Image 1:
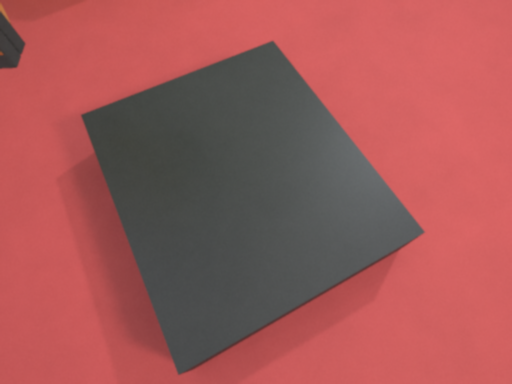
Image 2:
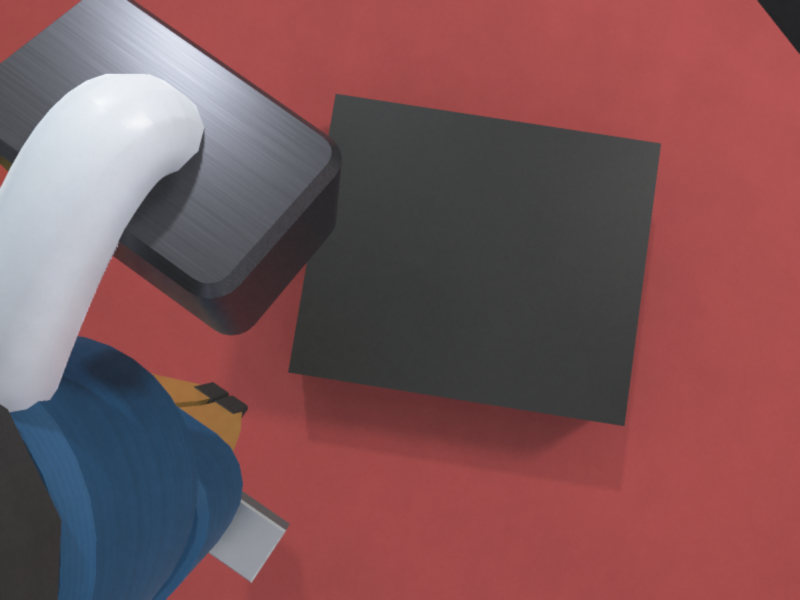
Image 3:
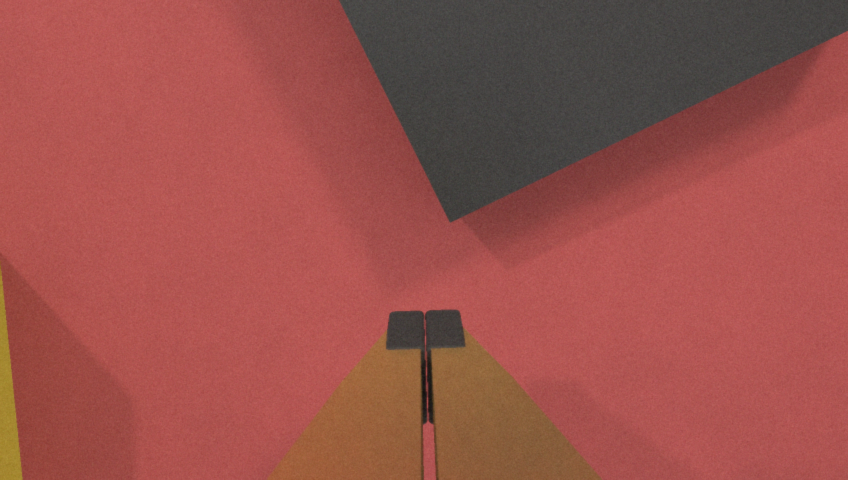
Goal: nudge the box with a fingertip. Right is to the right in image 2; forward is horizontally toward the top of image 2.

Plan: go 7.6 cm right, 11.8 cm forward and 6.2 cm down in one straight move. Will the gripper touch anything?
Yes
